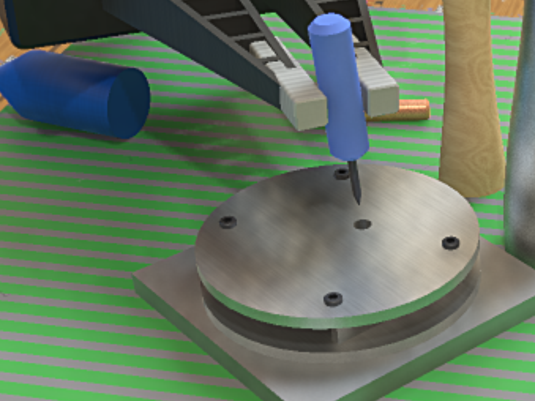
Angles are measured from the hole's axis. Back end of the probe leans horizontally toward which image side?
Left
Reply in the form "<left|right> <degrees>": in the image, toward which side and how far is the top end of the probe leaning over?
left 4
